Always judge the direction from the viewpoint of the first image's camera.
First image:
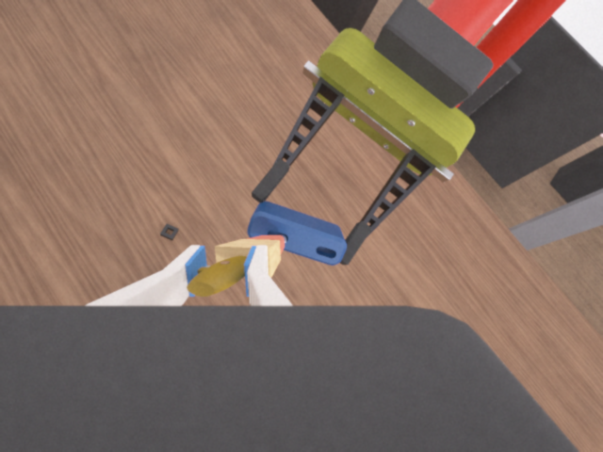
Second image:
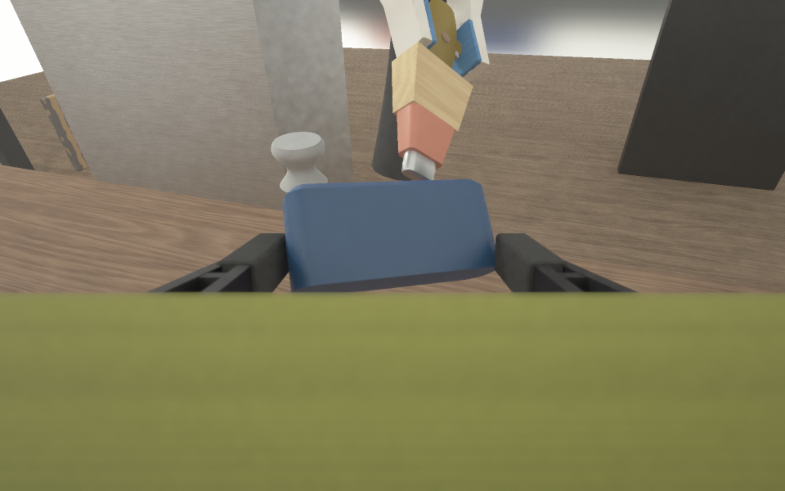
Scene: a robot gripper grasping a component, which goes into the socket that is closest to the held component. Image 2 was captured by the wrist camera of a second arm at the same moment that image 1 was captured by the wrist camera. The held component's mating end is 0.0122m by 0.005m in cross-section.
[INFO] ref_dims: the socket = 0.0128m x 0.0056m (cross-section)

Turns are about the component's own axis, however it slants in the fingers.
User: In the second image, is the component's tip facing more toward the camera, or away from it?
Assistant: Toward
